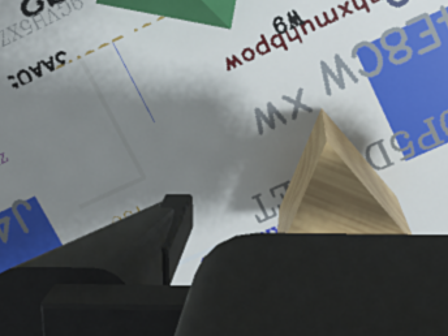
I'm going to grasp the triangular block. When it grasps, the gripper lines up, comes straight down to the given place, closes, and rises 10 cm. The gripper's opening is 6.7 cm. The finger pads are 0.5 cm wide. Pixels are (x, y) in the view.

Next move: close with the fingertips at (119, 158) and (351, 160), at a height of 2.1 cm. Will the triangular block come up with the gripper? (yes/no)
no
